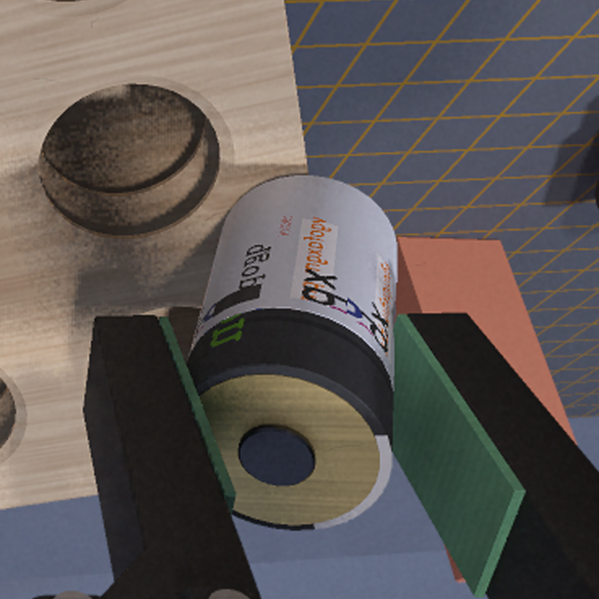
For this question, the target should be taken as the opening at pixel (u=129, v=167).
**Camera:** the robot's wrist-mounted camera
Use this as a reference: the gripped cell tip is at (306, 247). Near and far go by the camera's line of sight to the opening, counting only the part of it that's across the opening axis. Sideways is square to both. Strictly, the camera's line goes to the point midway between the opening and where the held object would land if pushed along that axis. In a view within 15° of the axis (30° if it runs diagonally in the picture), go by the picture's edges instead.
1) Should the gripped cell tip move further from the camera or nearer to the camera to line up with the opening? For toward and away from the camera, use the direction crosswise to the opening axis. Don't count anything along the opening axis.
nearer
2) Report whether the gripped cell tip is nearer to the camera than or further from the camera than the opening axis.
further
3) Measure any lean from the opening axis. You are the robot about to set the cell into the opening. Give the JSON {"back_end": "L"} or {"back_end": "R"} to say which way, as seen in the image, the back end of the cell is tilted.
{"back_end": "L"}
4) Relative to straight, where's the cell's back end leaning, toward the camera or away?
It's leaning toward the camera.
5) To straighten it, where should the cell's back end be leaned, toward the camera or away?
It should be leaned away from the camera.
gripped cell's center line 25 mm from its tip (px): (293, 337)
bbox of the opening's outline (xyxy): [39, 87, 221, 242]
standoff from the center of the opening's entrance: 3.6 mm
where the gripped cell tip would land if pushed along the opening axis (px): (301, 235)
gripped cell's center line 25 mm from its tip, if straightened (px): (347, 345)
